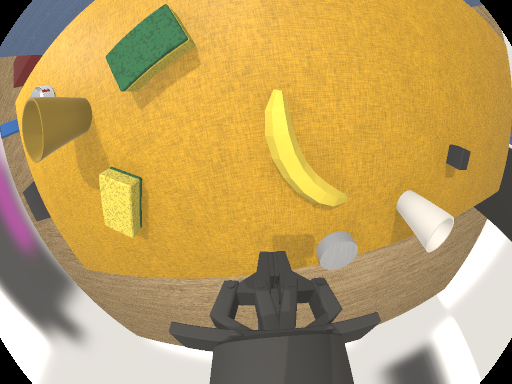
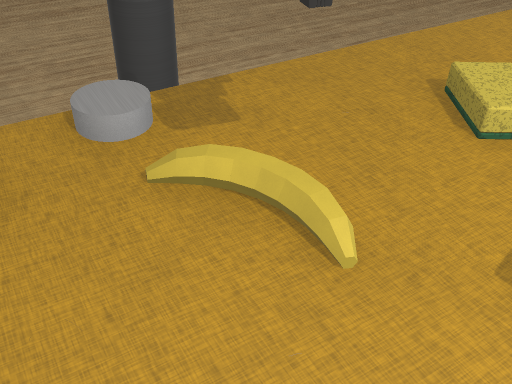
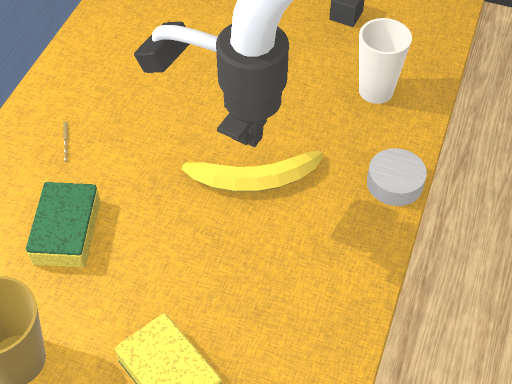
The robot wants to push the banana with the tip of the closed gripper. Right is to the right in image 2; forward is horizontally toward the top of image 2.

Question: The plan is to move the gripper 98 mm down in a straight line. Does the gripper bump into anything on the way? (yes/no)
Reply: no
